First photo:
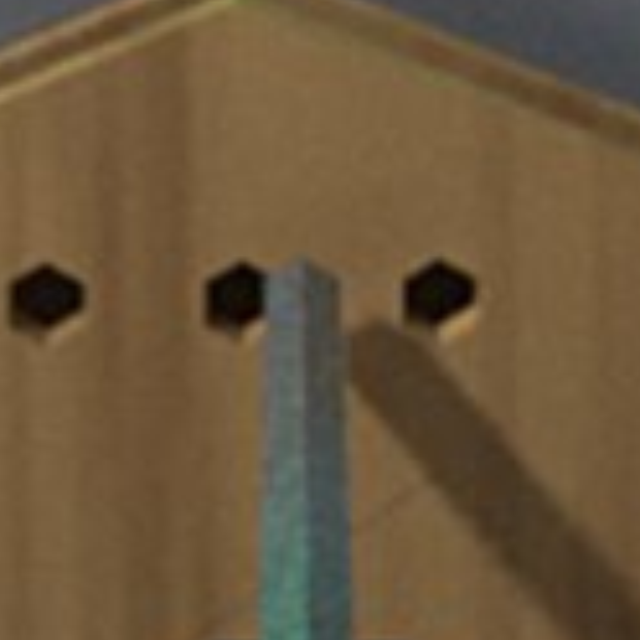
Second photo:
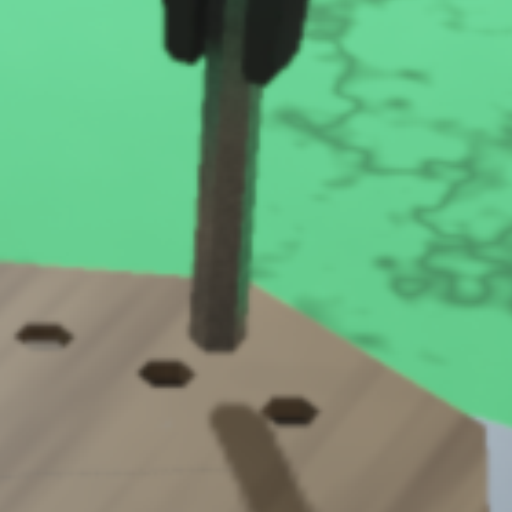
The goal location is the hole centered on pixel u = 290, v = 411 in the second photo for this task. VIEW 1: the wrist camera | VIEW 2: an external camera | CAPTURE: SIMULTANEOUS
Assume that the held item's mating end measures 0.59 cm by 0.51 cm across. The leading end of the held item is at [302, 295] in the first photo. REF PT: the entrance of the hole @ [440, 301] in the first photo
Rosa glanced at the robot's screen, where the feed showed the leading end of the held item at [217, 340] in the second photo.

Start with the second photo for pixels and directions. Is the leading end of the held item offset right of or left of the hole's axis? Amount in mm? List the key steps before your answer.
Tip at [217, 340], hole at [290, 411]
Gap along the axis ≈ 3.9 mm
Pushed straight in, it lands at [214, 372]
Its miss has a component of 78.5 px left
Scale that way ≈ 9.82 px/mm
Offset = 78.5 / 9.82 = 8.0 mm
So: 8.0 mm left

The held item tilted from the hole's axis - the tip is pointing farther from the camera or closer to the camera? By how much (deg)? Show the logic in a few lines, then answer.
If it were straight, the held item would be seen about 58° from end-on
It's seen about 55° from end-on
Its tail end leans 58 - 55 = 3° closer to the camera, so its tip points farther from the camera
So: 3 degrees farther

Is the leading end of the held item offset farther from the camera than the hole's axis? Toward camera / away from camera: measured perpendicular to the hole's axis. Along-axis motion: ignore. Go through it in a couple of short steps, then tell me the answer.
The second photo: tip at [217, 340], hole at [290, 411]
The first photo: tip at [302, 295], hole at [440, 301]
Let g be the gap along the axis, d the offset away from the second photo's camera, and s the offset to the right in the second photo
s ≈ -8.0 mm
In the second photo it looks 6.5 mm out along the axis: 0.84 g + 0.54 d + 0.01 s = 6.5
In the first photo it looks -1.2 mm out along the axis: 0.49 g - 0.84 d - 0.25 s = -1.2
Solving: g = 3.9 mm, d = 6.1 mm
So: yes
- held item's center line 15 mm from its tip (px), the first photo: [304, 442]
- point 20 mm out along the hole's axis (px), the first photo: [458, 481]
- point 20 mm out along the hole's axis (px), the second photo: [305, 241]
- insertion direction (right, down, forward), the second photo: [-0.11, 0.86, 0.50]
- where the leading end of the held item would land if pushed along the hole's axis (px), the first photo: [302, 265]

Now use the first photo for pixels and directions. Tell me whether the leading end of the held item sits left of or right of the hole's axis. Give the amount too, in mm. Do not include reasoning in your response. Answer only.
9.6 mm left
